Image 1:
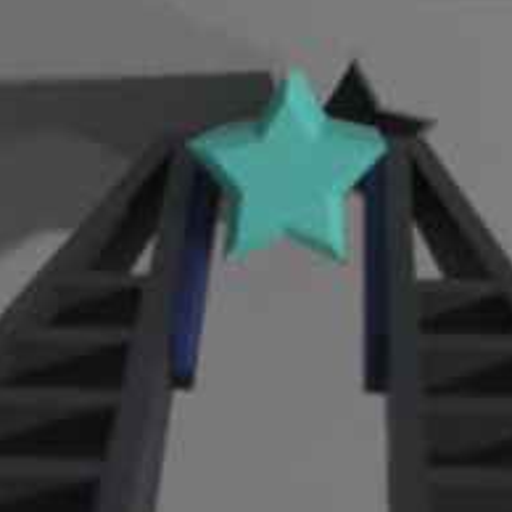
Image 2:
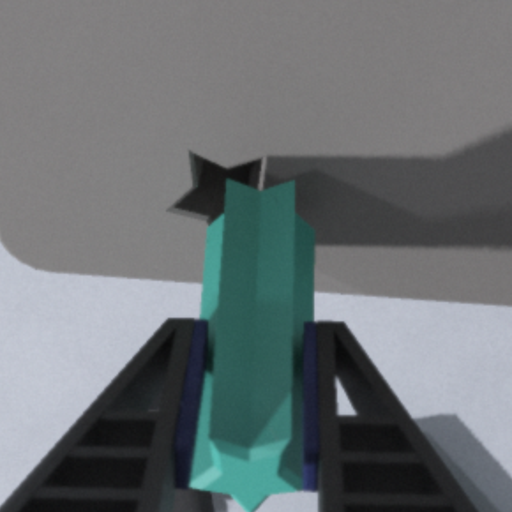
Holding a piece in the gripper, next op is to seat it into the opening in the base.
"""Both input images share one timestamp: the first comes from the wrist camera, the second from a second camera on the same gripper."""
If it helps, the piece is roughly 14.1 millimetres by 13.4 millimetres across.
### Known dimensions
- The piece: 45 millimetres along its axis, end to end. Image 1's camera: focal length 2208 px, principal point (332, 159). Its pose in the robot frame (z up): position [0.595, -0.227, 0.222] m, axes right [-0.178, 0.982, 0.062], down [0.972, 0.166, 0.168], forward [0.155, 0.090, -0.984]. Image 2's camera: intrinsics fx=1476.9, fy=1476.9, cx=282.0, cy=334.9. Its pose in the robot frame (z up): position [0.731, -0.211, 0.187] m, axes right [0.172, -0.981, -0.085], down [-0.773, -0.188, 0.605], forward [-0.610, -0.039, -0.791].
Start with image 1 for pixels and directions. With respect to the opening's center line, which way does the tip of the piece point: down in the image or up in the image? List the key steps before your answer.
Tip at (298, 152)
30 mm back along its center line: (290, 168)
If it were straight, that would be at (316, 217)
The difference has a component of 48.7 px up in the image
At about 12.91 px/mm, that's 48.7 / 12.91 = 3.8 mm
Its tail end leans asin(3.8 / 30) = 7° that way, so its tip points down in the image
Answer: Down
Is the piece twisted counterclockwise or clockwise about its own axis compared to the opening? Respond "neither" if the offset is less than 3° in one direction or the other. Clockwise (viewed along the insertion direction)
neither
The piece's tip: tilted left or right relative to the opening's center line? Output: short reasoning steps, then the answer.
Tip at (298, 152)
30 mm back along its center line: (290, 168)
If it were straight, that would be at (316, 217)
The difference has a component of 26.0 px left
At about 13.05 px/mm, that's 26.0 / 13.05 = 2.0 mm
Its tail end leans asin(2.0 / 30) = 4° that way, so its tip points right
Answer: Right
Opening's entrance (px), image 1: (348, 146)
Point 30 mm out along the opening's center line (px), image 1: (375, 209)
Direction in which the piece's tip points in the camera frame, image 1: [0.00, -0.04, 1.00]
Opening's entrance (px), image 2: (227, 198)
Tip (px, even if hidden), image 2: (261, 210)
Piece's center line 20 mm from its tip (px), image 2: (256, 317)
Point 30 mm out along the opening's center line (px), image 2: (197, 336)
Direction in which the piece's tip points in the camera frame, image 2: [0.02, -0.70, 0.71]
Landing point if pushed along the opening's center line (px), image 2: (263, 199)
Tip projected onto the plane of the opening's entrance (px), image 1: (297, 147)
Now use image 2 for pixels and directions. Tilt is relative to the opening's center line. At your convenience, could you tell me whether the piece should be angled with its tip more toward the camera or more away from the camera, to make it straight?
Away
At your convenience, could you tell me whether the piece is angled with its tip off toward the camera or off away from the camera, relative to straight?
Toward
